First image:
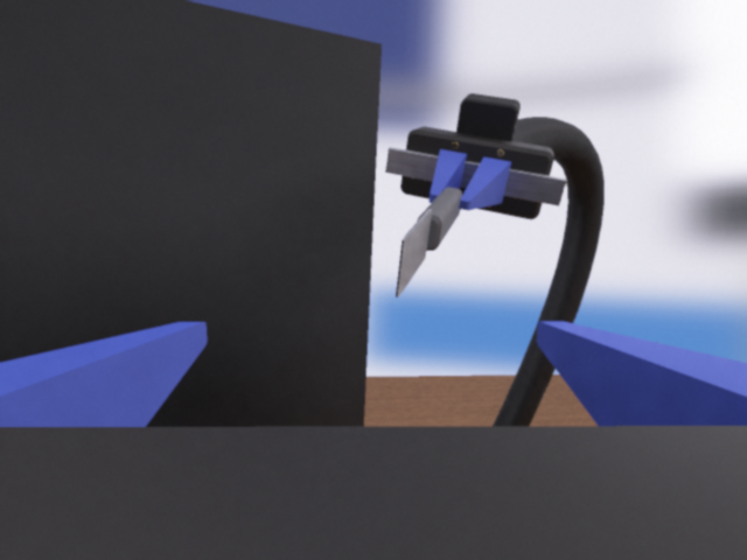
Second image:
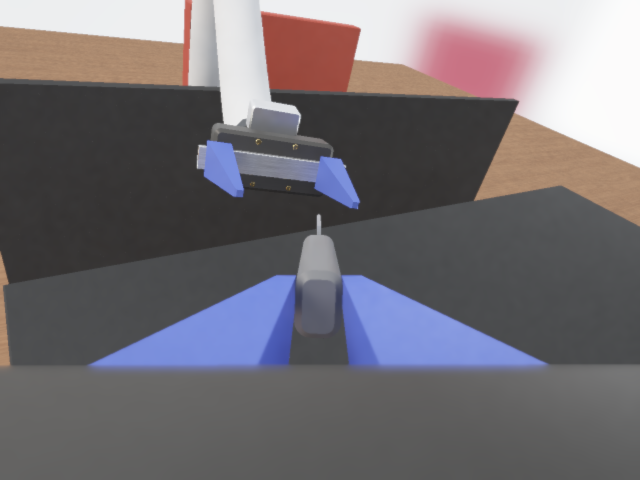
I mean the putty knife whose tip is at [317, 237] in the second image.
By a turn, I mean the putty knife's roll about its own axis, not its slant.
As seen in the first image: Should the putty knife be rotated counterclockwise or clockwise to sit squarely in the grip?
clockwise
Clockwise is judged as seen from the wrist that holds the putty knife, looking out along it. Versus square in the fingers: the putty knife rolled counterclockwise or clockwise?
clockwise
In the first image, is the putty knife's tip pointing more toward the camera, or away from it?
toward
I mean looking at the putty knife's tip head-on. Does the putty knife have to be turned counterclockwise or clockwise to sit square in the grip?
clockwise
